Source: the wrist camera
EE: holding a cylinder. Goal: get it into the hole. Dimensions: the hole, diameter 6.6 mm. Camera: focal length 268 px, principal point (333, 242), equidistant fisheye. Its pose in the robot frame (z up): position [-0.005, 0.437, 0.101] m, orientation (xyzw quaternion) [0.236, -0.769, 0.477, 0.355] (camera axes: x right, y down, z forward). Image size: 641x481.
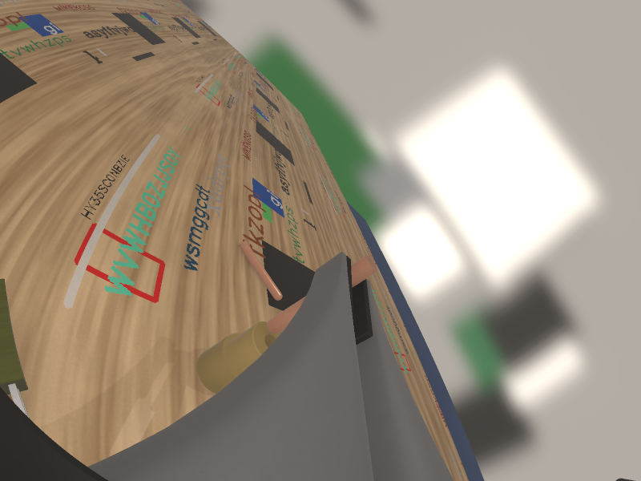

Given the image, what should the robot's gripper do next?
Move the cylinder 4 mm down in the image and 3 mm closer to the camera. Then guide it straight in.
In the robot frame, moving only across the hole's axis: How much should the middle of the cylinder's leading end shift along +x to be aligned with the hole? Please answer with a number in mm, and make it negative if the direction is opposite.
-2
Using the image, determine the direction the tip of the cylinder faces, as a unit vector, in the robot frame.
[0.00, 0.00, -1.00]
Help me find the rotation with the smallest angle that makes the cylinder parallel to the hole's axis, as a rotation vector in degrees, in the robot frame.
[0, 0, 0]
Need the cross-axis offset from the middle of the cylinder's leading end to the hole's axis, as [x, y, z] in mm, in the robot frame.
[-2.5, 4.7, 0.0]
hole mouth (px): (271, 342)
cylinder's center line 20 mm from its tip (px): (309, 304)
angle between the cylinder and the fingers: 90.0°
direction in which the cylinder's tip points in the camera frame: [-0.77, 0.56, 0.29]
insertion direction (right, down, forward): [-0.77, 0.56, 0.29]
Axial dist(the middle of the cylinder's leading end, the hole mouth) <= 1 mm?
yes
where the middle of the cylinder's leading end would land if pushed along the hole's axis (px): (269, 329)
